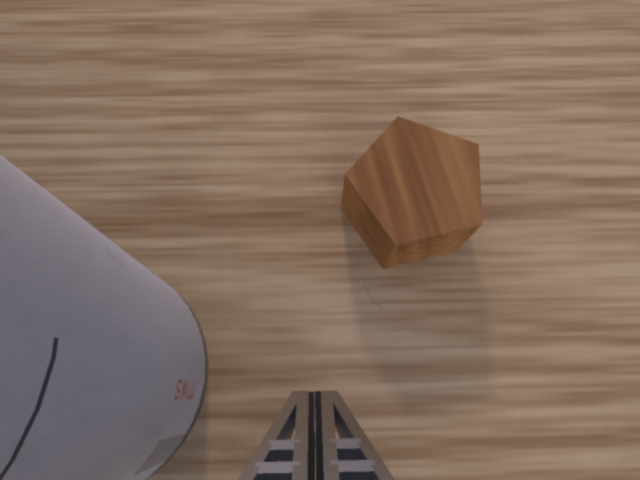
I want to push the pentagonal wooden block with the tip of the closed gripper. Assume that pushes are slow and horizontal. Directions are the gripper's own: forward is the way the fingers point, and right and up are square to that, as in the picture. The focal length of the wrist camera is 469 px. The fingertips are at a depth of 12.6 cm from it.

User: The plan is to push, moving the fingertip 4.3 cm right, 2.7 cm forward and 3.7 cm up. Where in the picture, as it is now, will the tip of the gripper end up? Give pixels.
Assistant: (456, 234)

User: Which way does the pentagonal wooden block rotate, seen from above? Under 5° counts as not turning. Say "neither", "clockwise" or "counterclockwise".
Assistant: counterclockwise

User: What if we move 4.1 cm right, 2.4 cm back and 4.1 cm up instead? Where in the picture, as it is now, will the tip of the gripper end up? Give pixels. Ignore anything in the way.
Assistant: (524, 288)
